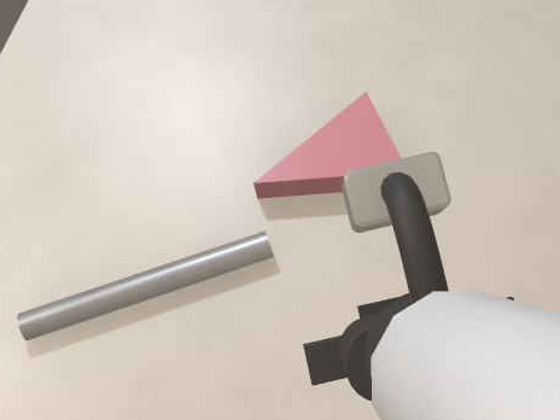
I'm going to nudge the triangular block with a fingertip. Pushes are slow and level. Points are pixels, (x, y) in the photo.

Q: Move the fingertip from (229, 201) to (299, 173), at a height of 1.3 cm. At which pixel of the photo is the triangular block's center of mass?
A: (343, 156)

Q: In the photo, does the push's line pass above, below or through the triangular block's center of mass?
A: Through it

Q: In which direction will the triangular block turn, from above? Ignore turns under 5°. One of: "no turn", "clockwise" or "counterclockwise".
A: no turn
